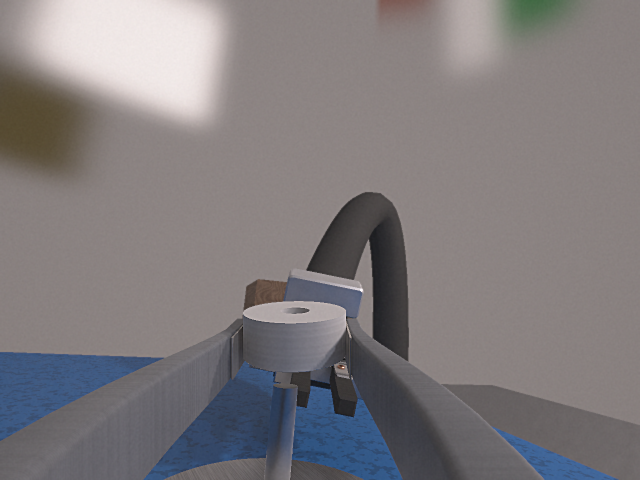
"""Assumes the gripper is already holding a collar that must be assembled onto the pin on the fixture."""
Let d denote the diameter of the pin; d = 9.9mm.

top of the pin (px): x=285, y=385
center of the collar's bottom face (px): x=295, y=352
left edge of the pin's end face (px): x=273, y=384
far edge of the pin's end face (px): x=285, y=383
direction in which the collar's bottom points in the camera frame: [0.00, 1.00, 0.00]
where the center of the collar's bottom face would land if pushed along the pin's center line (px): x=291, y=390
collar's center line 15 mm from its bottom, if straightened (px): x=298, y=313
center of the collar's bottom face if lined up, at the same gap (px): x=288, y=350

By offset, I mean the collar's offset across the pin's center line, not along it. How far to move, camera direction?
7 mm away from the camera.

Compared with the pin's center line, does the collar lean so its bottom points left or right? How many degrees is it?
right, 5 deg

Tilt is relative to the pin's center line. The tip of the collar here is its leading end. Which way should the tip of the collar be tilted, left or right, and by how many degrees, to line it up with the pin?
Left, 5 degrees

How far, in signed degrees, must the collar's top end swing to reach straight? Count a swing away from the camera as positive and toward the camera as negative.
+13°

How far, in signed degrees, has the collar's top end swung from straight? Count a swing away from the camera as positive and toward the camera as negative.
-13°
